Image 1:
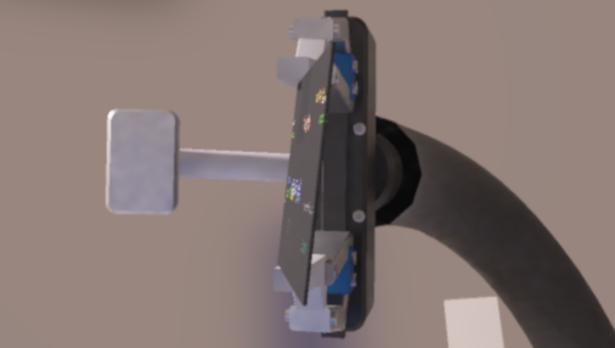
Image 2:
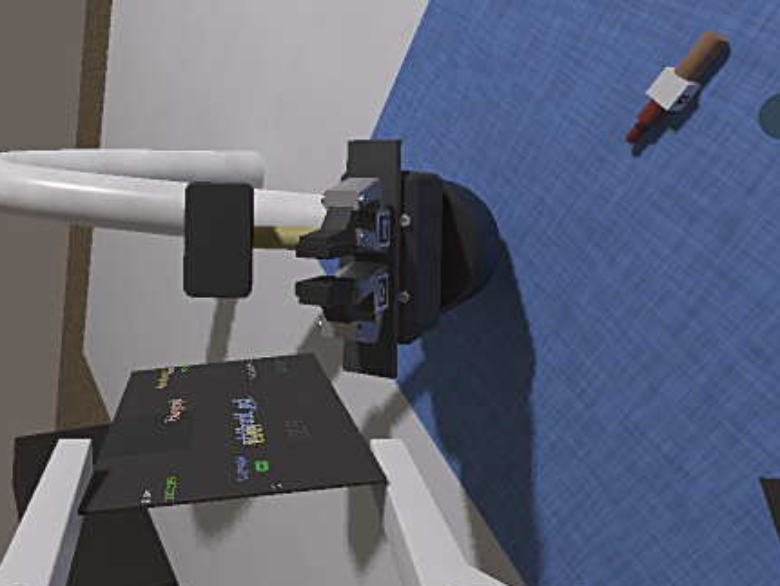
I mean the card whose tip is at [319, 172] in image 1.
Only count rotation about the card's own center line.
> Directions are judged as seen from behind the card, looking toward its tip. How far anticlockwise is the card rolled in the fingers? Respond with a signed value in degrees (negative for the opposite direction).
6

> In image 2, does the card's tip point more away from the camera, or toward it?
away

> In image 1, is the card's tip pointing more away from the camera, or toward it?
toward
